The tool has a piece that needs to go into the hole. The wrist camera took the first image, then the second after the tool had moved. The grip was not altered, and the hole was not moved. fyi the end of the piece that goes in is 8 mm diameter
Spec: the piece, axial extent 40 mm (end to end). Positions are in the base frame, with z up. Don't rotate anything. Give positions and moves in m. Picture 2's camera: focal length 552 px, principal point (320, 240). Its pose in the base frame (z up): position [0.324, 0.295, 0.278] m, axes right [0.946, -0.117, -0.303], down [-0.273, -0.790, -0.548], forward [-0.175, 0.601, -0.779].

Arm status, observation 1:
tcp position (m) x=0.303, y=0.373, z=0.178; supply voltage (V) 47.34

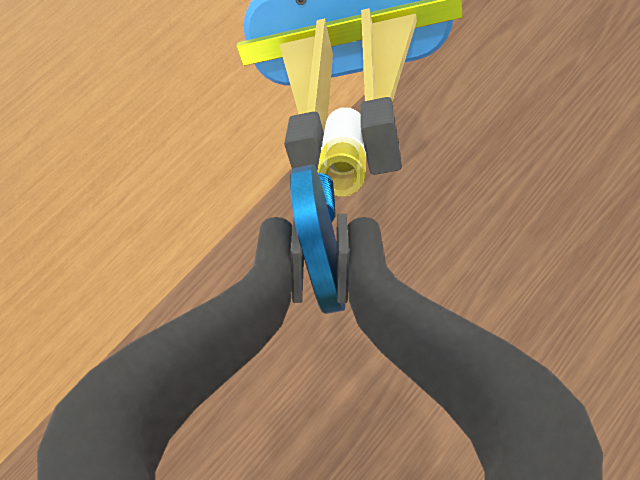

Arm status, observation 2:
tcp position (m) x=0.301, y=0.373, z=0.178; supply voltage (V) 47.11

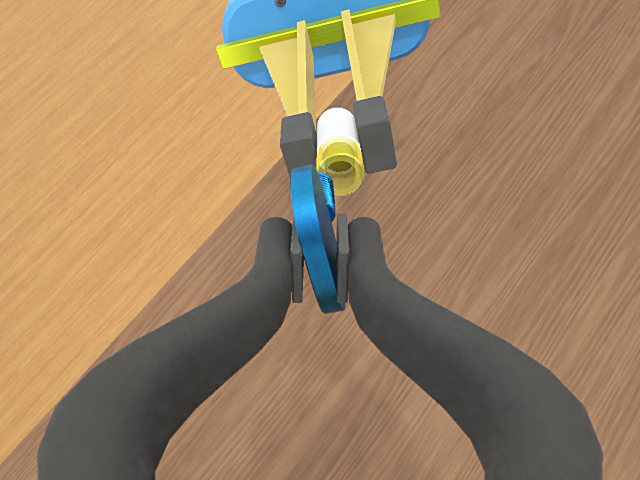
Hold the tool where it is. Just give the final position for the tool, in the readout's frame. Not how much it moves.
x=0.301, y=0.373, z=0.178
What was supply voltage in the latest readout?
47.11 V
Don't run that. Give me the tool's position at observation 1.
x=0.303, y=0.373, z=0.178
